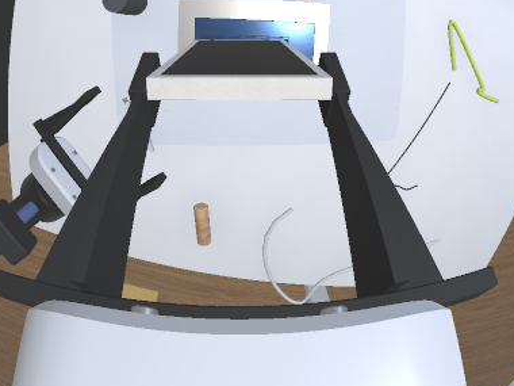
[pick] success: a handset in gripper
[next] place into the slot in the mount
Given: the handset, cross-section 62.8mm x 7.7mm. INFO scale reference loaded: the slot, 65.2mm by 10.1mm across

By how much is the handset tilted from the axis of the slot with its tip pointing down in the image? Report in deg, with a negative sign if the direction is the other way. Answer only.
-2.0
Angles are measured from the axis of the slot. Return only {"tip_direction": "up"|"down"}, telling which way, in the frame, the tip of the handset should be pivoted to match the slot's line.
{"tip_direction": "down"}
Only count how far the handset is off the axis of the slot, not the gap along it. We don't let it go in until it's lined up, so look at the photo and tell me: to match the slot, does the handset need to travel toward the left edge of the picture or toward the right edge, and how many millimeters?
Toward the right edge, 4.4 mm
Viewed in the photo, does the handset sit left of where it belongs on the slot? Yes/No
Yes
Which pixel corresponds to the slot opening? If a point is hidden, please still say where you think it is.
(245, 44)
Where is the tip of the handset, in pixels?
(239, 44)
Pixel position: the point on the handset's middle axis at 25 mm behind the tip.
(239, 49)
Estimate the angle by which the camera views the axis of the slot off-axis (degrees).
4.5
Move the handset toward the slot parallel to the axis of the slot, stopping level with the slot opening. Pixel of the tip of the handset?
(239, 42)
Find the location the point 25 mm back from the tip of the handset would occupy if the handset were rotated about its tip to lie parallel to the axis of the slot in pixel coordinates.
(239, 48)
